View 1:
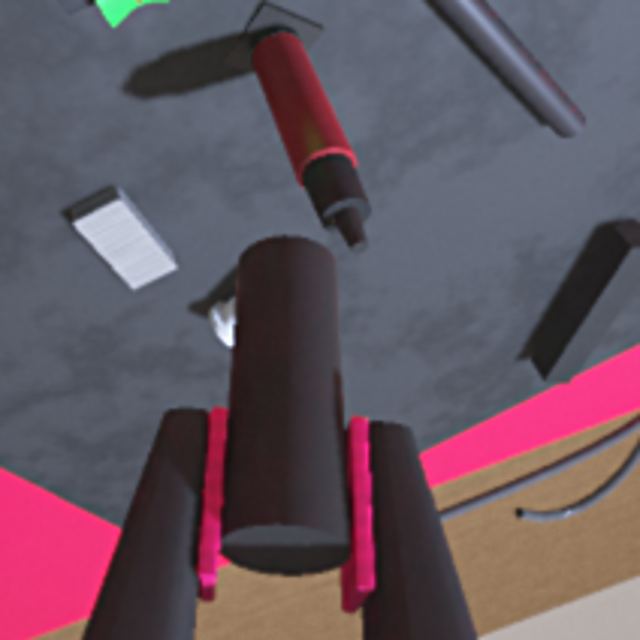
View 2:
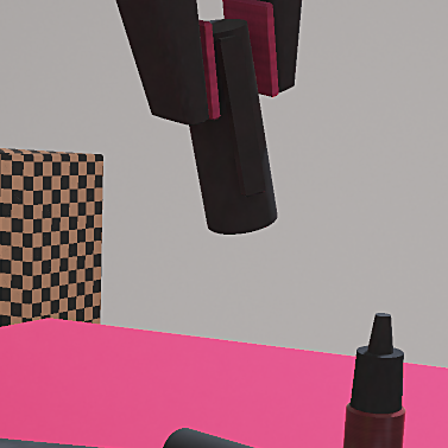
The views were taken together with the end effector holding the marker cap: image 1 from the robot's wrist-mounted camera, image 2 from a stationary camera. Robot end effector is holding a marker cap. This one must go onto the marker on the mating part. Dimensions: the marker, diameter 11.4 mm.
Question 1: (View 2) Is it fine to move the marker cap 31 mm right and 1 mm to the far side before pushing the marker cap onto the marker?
No. Swing the marker cap's back end 11 degrees right and 11 degrees to the far side, pivoting on its leading end. Then make that move, and slide it straight on.
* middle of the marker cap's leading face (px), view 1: x=286, y=266
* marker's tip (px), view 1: x=359, y=247
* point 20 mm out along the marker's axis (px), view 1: x=397, y=336
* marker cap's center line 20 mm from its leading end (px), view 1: x=285, y=385
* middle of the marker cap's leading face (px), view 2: x=242, y=222
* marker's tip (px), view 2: x=383, y=314
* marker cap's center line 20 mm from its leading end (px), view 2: x=227, y=130
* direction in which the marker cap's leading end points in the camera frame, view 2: [0.11, 0.91, 0.39]
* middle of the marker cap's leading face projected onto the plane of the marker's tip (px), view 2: x=238, y=306
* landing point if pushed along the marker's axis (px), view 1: x=257, y=180

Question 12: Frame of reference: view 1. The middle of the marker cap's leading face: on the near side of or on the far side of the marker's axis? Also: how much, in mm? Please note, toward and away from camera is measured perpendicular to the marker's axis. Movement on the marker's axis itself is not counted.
near side, 28 mm

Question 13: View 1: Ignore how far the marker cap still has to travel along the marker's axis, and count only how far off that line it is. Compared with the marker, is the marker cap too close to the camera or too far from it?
Too close
